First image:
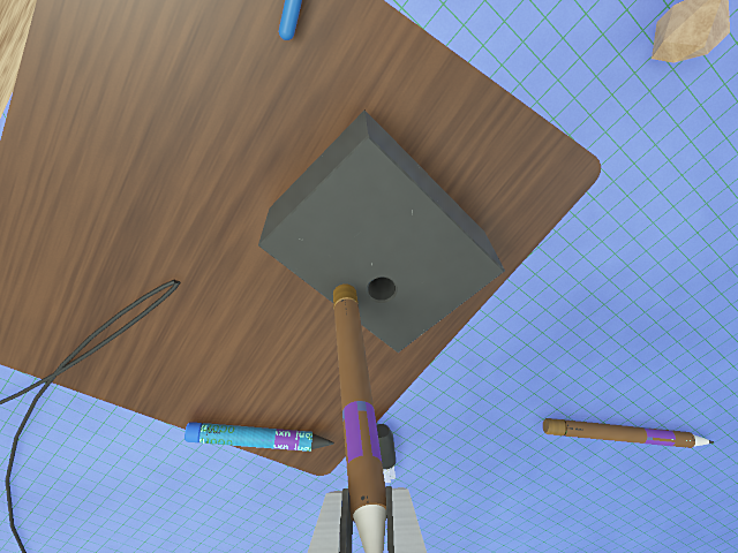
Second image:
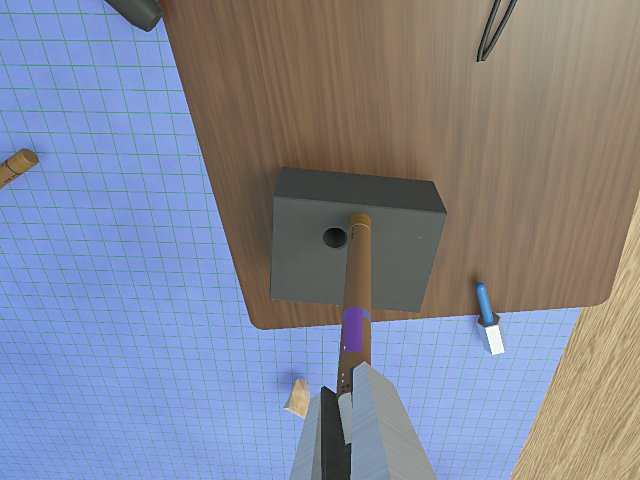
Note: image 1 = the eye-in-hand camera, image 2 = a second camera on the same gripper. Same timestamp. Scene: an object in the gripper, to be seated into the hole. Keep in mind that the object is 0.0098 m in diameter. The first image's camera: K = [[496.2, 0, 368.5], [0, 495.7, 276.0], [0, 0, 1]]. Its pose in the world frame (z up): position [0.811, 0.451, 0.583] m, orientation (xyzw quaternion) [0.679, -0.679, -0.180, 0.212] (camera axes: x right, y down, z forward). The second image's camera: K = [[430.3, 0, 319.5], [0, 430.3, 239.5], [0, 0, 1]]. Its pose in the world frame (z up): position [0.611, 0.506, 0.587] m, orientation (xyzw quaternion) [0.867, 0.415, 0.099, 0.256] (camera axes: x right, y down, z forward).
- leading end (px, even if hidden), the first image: (344, 292)
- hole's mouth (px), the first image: (381, 290)
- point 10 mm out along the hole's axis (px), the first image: (383, 303)
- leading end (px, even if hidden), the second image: (360, 220)
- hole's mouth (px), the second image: (334, 238)
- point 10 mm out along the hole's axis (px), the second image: (334, 250)
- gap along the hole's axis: 0 mm
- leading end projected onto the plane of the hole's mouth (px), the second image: (360, 220)
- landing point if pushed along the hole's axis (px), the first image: (344, 291)
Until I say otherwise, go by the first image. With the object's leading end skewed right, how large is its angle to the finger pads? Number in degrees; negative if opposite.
-6
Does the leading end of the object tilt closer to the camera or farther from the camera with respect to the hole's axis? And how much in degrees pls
1 deg closer
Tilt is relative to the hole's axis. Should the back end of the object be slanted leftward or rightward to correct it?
It should be slanted leftward.
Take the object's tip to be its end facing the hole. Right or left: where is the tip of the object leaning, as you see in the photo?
left
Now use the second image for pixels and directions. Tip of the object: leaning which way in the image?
Right
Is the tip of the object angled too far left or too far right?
Too far right
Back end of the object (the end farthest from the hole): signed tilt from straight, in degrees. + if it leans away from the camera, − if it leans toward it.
2°
